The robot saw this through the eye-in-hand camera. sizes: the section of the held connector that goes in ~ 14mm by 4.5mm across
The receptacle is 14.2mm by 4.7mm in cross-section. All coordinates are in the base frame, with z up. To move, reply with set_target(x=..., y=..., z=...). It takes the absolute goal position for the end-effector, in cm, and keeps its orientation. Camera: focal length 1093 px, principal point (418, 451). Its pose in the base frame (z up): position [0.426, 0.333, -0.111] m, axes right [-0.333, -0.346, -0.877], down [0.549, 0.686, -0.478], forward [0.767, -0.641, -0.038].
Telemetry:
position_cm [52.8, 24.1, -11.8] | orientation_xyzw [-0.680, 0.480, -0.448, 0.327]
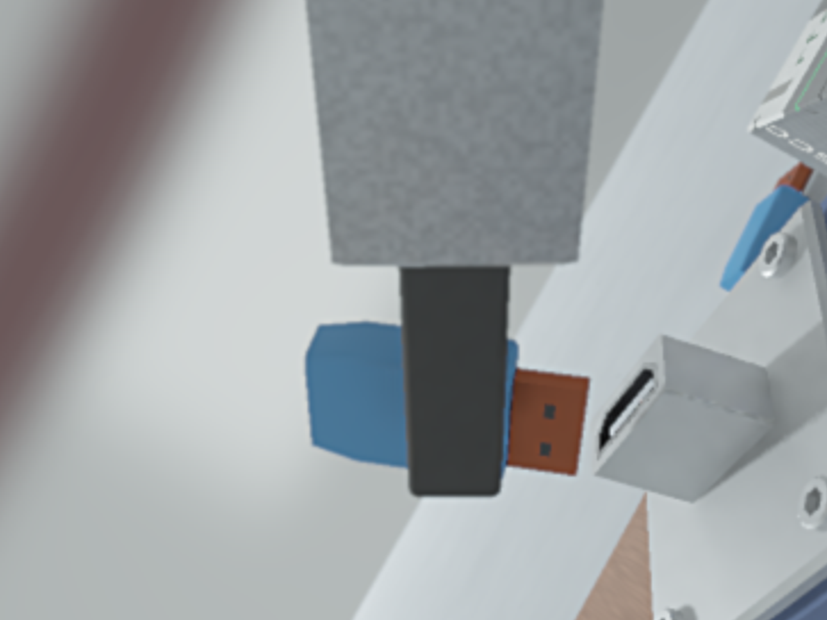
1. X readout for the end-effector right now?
52.8 cm

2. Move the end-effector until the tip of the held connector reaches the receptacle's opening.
set_target(x=52.8, y=23.5, z=-12.2)

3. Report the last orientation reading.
[-0.680, 0.480, -0.448, 0.327]
